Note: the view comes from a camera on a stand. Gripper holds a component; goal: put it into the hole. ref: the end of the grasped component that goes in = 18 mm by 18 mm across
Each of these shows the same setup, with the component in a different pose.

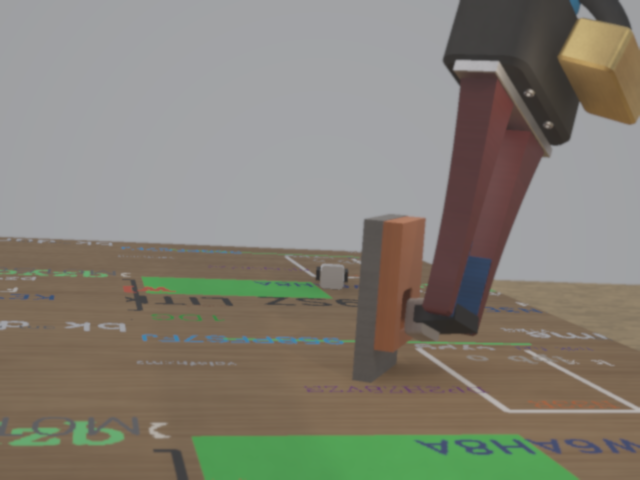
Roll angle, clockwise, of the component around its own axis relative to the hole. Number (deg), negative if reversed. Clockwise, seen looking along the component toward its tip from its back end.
24
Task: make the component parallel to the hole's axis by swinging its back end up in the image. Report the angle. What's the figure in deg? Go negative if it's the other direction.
-9
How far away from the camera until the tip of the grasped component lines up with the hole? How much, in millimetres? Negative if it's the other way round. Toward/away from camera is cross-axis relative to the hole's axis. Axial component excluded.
-1.1
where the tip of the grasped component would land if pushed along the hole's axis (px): (405, 319)

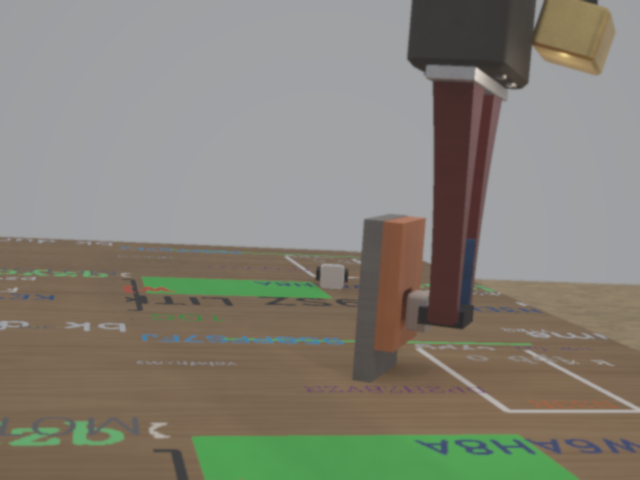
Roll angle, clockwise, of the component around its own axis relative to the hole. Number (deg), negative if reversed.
0
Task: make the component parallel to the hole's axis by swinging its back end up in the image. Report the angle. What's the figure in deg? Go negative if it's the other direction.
0
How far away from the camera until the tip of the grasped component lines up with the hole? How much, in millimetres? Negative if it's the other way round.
0.0
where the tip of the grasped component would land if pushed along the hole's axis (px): (406, 309)

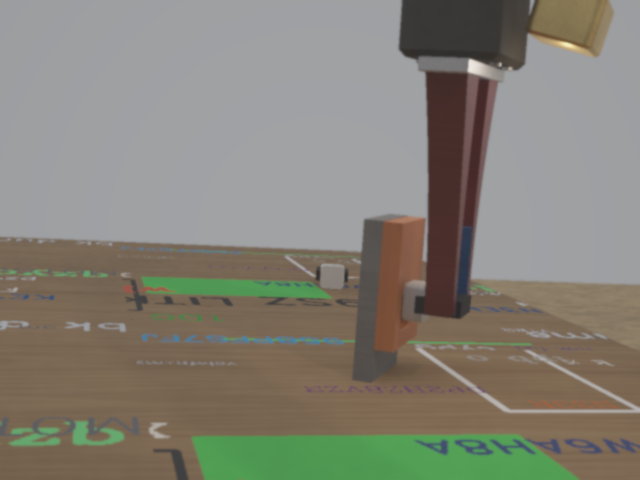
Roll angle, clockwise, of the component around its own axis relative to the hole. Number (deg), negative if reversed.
0
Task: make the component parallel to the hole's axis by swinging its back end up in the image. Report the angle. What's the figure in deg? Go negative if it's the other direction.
0
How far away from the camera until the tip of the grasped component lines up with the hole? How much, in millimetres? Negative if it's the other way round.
5.8
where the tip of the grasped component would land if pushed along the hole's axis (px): (404, 299)
